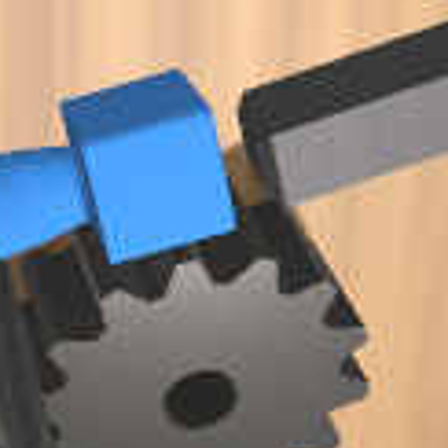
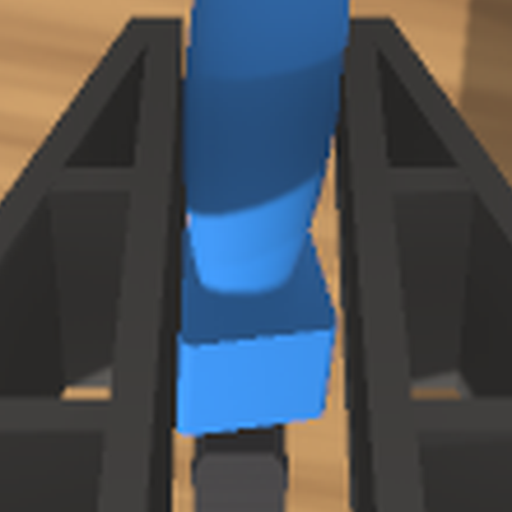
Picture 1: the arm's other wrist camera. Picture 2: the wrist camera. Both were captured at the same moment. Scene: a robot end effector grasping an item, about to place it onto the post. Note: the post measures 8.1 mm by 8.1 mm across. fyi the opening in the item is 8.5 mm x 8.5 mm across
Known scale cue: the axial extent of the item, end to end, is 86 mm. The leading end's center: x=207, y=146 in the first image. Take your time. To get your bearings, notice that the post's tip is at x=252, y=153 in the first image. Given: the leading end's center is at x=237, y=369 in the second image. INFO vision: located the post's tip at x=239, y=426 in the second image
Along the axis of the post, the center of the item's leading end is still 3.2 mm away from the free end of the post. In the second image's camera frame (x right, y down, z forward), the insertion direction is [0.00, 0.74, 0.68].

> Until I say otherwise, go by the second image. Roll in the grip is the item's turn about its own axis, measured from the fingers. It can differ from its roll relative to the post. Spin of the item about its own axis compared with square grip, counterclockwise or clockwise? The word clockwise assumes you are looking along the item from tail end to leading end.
counterclockwise

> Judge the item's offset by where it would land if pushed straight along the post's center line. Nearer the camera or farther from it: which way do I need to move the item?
Nearer the camera.

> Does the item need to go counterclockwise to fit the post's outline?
No

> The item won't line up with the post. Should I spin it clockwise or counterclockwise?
Spin it 12.0° clockwise.
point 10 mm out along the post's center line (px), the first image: x=147, y=189
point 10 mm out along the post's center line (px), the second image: x=238, y=352
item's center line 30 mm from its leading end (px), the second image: x=261, y=117
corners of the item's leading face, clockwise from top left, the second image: x=152, y=321, x=293, y=304, x=326, y=419, x=177, y=439
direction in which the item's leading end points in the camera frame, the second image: [-0.07, 0.73, 0.68]
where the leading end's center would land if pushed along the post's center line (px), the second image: x=237, y=393
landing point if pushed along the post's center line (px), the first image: x=240, y=135

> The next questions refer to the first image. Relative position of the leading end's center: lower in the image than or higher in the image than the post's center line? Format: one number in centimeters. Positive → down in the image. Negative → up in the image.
-0.19

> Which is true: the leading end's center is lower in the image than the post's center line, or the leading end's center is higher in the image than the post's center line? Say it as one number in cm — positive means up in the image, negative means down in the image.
+0.19
